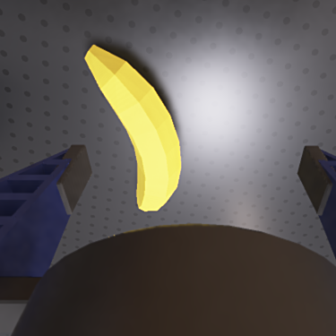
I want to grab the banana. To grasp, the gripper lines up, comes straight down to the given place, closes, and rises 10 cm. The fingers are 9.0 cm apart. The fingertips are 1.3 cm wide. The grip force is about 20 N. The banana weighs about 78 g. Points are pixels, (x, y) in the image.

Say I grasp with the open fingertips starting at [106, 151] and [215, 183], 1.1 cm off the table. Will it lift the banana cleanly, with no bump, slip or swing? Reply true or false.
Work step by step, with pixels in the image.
Way in: clear.
The fingers overlap it by 1.8 cm from their tips.
Width at the pads: 3.8 cm
Once gripped, the pads press on it head-on.
Weight: about 78 g
Center of mass: [147, 144], 2.1 cm horizontally from the middle of where it's gripped
The pads can hold that.
Answer: true
